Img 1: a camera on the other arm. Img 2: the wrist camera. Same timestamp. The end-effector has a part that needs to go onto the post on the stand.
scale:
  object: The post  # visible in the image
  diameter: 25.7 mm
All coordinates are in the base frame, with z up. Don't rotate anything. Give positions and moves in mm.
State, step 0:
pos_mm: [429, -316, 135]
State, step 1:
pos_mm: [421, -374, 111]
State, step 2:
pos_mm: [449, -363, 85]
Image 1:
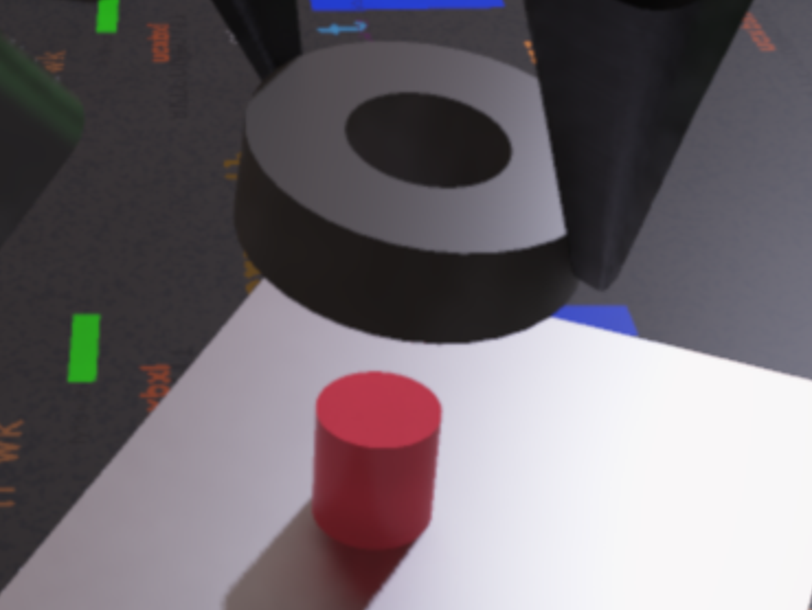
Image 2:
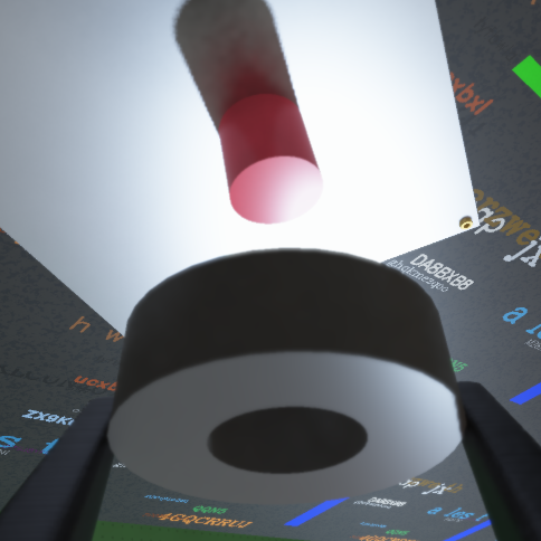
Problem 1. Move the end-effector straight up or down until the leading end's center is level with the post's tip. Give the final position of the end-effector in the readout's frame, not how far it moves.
[449, -363, 38]

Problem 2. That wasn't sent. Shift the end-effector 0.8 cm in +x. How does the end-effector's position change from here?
[8, 0, 0]

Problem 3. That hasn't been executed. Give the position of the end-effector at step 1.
[421, -374, 111]
